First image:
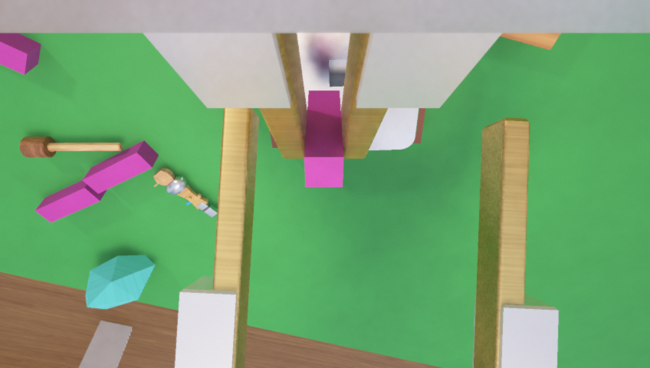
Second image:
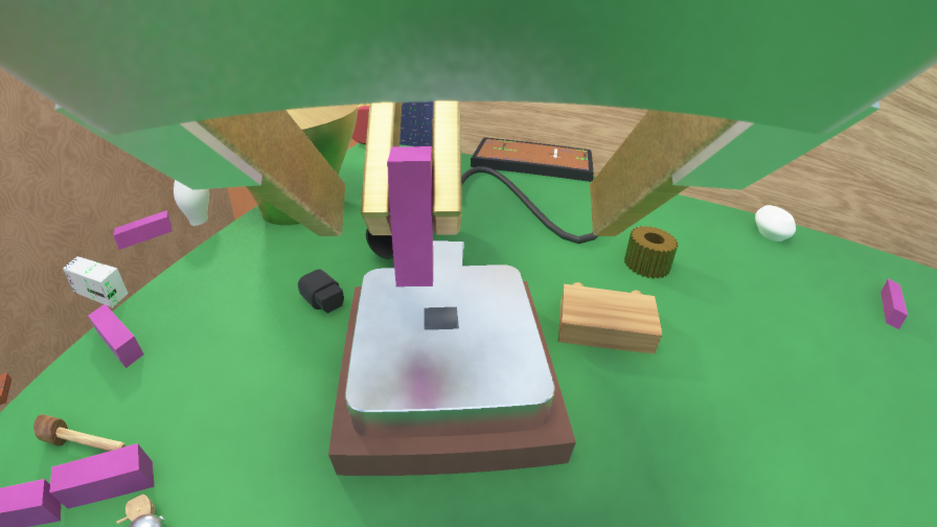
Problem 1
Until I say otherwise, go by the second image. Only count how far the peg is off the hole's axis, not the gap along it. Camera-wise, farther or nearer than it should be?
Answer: Nearer

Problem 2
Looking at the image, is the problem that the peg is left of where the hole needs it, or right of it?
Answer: It's left of it.

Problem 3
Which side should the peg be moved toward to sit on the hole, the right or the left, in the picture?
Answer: right

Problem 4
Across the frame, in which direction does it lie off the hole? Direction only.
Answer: left
